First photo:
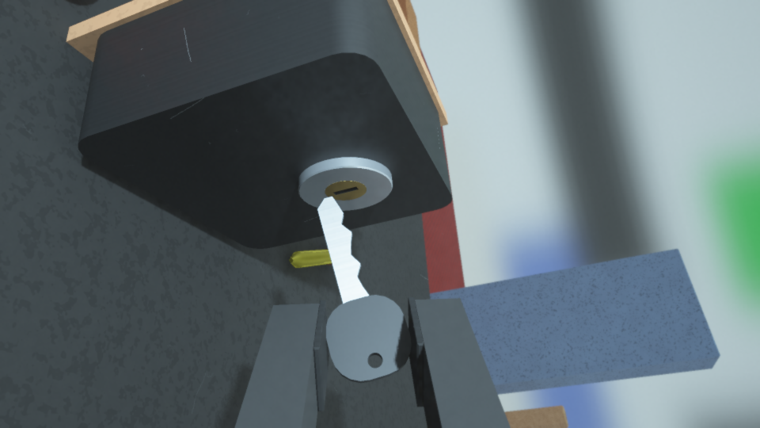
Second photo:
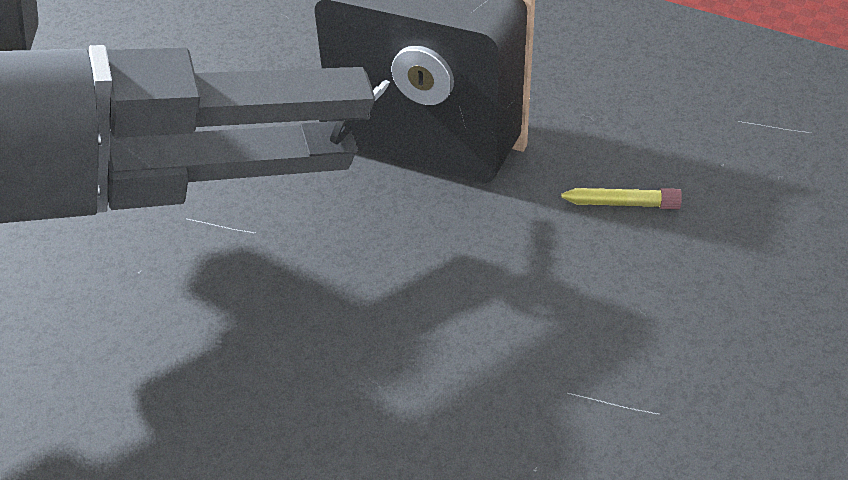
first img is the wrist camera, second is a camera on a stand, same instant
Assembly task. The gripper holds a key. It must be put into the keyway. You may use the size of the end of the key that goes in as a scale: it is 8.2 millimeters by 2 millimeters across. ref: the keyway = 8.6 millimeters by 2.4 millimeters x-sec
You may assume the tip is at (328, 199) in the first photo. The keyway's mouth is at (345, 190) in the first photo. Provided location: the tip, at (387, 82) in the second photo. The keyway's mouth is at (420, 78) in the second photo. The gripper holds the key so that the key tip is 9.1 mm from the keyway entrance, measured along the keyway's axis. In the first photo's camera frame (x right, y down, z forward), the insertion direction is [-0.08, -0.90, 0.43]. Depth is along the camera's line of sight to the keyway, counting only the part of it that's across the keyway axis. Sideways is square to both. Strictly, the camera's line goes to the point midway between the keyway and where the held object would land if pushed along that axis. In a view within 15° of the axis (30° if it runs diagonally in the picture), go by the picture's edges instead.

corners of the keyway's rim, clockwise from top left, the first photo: (332, 192), (356, 186), (358, 189), (335, 195)
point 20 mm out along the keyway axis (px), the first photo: (349, 245)
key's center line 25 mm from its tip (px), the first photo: (349, 272)
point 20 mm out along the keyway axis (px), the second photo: (403, 101)
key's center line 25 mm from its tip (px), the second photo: (365, 103)
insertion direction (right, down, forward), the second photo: [0.41, -0.65, 0.64]
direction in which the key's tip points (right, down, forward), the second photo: [0.38, -0.50, 0.78]
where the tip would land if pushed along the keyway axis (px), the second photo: (395, 72)
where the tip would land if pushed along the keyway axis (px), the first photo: (327, 173)

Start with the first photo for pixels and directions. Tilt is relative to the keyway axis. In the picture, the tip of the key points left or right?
left

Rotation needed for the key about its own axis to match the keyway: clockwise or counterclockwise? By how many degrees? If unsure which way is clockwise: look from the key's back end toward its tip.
21° counterclockwise

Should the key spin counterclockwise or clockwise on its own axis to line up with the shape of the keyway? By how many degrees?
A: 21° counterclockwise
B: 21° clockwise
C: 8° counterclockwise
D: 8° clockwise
A

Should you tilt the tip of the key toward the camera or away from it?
toward

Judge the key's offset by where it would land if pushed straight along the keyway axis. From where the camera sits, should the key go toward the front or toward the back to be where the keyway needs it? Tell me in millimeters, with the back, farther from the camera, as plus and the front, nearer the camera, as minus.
+12.6 mm

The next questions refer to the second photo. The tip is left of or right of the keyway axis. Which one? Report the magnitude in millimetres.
11.4 mm left
